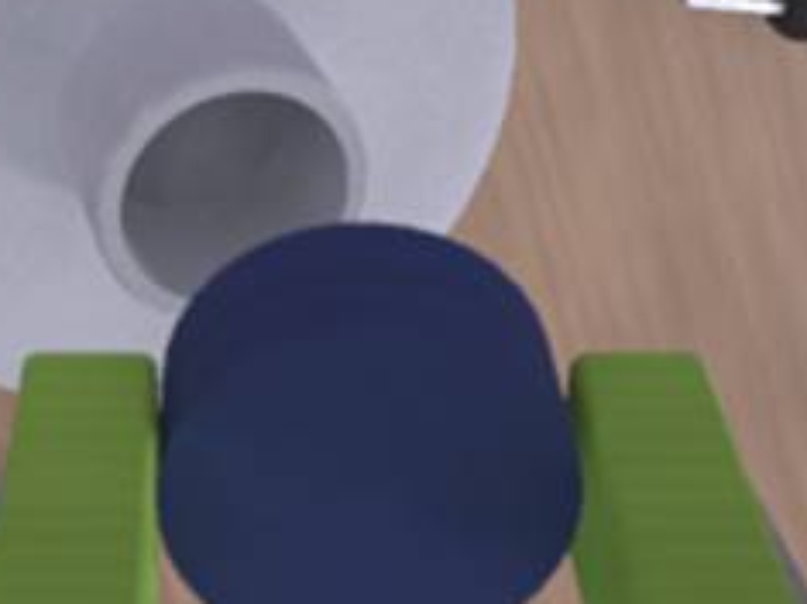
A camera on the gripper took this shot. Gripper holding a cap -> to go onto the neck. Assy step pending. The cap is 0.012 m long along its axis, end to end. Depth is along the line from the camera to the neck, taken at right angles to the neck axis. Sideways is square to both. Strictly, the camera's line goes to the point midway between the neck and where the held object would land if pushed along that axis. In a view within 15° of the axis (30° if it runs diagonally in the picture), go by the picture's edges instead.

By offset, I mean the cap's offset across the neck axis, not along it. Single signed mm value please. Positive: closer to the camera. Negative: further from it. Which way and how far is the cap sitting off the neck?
-7
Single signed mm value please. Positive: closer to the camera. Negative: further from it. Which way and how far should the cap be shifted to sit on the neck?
7
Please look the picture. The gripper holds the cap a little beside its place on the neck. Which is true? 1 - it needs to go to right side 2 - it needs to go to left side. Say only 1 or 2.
2
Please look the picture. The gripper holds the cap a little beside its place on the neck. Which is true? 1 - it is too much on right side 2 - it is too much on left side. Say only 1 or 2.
1
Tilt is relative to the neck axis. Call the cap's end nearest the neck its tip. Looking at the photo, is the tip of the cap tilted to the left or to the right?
To the right.
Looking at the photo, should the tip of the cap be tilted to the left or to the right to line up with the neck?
To the left.
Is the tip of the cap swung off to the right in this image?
Yes.
